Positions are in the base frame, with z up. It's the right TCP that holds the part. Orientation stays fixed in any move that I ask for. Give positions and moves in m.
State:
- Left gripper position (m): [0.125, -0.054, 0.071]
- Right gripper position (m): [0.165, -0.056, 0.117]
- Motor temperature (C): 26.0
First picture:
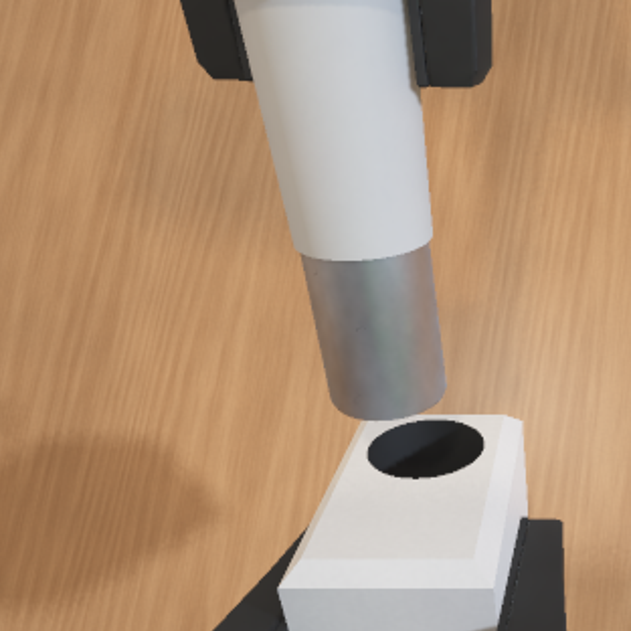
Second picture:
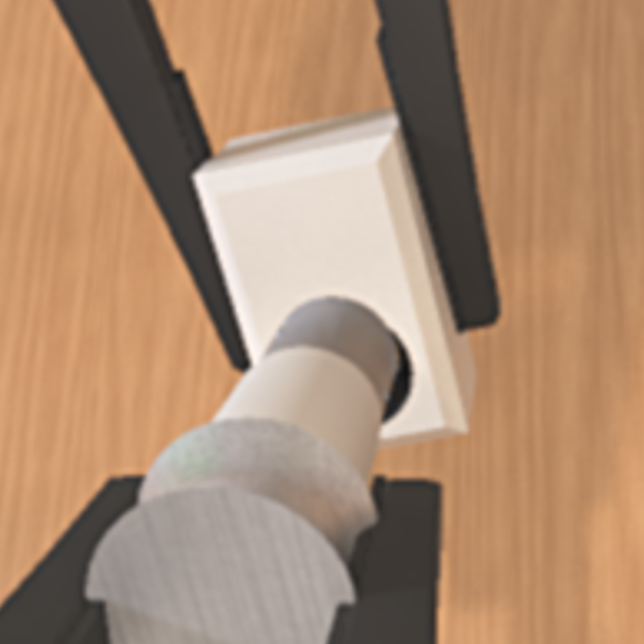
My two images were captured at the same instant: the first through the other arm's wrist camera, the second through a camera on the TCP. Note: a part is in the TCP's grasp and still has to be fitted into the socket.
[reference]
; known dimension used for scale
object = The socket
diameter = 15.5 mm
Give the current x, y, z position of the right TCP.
[0.165, -0.056, 0.117]
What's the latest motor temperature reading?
26.0 C
